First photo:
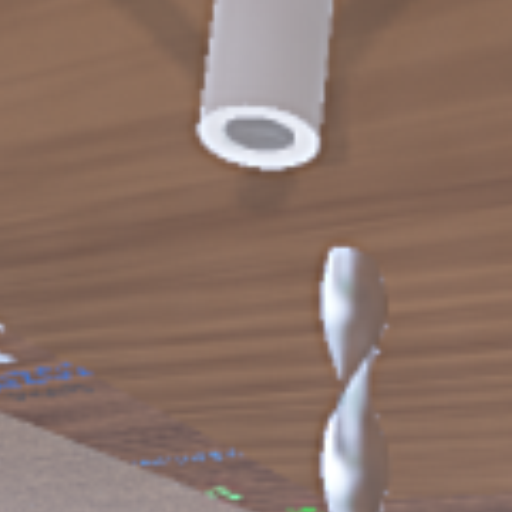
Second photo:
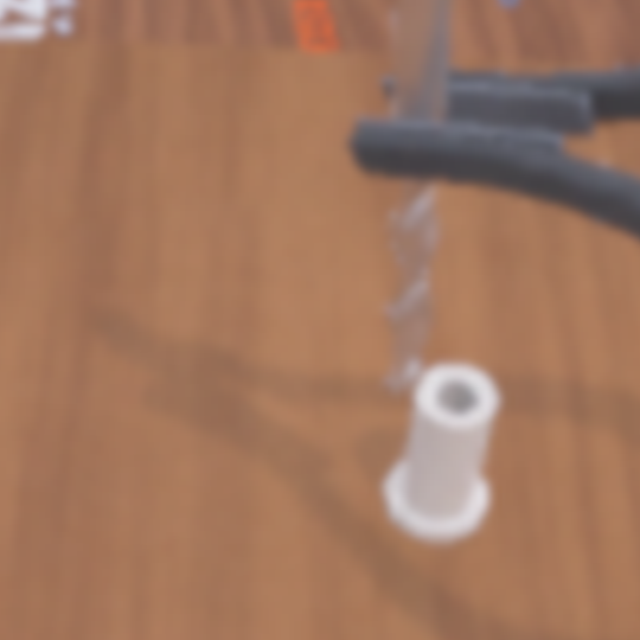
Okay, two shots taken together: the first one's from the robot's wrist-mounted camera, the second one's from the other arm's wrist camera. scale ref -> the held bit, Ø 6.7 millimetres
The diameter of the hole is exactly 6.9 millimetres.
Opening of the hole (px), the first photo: (259, 138)
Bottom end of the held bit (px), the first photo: (354, 257)
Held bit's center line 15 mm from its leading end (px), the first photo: (356, 402)
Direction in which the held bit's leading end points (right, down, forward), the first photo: [-0.01, -0.98, 0.20]
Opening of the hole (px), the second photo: (456, 395)
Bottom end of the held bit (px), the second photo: (403, 383)
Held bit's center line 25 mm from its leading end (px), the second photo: (410, 267)
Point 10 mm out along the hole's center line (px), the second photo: (466, 350)
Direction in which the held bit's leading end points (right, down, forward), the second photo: [0.05, 0.62, 0.78]
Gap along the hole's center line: 9.3 mm
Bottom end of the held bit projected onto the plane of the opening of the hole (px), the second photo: (396, 426)
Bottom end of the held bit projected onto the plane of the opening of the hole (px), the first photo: (362, 173)
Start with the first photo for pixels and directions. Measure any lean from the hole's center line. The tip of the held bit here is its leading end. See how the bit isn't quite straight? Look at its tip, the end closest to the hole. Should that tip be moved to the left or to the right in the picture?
Right
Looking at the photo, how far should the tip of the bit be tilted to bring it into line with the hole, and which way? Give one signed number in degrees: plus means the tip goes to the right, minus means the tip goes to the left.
5°
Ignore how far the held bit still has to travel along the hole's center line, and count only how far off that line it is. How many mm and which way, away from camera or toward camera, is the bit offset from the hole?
4.5 mm away from the camera.
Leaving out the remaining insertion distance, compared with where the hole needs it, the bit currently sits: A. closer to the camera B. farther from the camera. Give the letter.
B
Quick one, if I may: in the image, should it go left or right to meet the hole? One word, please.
left
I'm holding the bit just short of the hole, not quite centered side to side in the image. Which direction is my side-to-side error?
Rightward.
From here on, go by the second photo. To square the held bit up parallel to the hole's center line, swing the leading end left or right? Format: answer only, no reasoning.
Left
